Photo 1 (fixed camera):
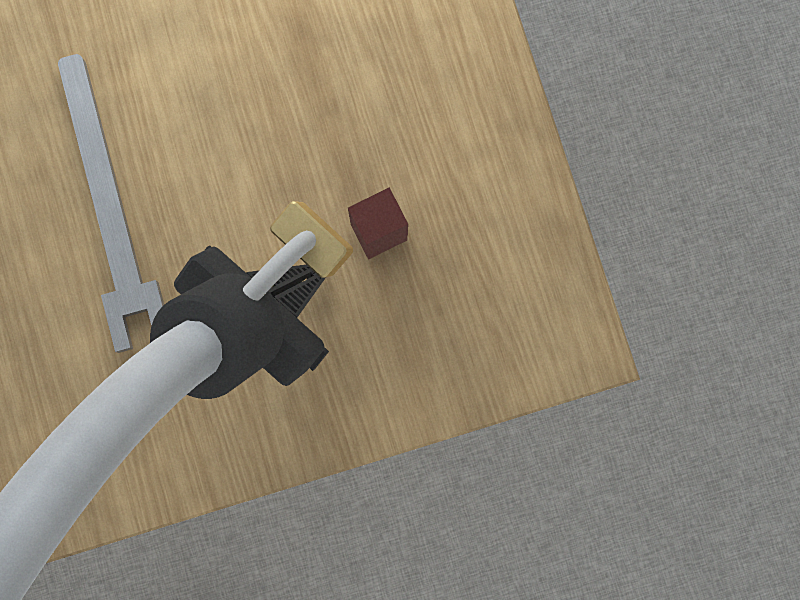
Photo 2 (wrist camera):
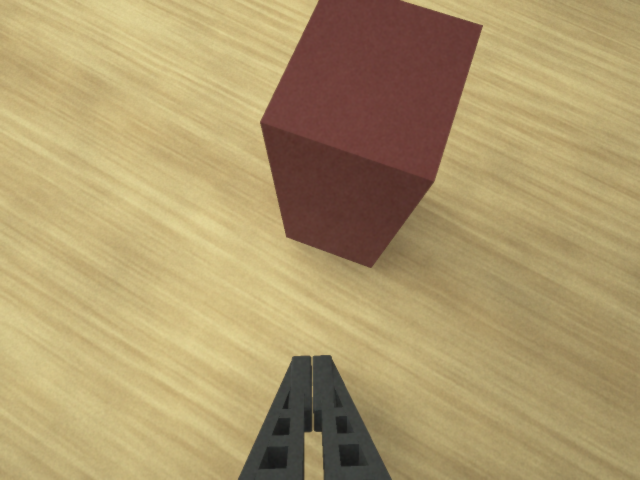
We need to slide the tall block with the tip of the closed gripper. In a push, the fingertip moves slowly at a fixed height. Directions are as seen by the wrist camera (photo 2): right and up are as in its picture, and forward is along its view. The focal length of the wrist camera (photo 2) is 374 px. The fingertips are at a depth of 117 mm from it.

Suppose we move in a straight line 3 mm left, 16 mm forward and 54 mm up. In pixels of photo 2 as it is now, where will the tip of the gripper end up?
[303, 199]

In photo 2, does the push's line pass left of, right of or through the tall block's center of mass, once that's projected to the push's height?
Left of it

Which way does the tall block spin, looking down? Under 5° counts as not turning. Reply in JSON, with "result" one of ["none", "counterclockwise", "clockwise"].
{"result": "clockwise"}

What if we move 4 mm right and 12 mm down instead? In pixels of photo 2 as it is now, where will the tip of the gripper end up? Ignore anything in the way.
[325, 404]
